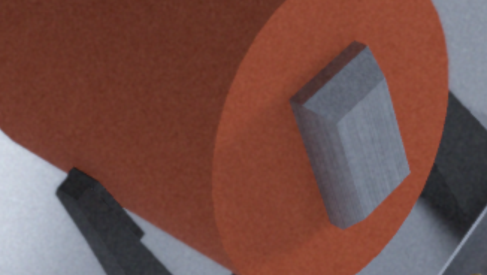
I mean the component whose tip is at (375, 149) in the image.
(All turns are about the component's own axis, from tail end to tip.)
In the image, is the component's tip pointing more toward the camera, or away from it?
toward
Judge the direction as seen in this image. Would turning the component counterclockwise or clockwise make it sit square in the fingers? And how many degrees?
counterclockwise, 12°
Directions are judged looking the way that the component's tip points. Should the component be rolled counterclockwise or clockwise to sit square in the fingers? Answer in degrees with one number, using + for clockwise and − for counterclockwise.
12
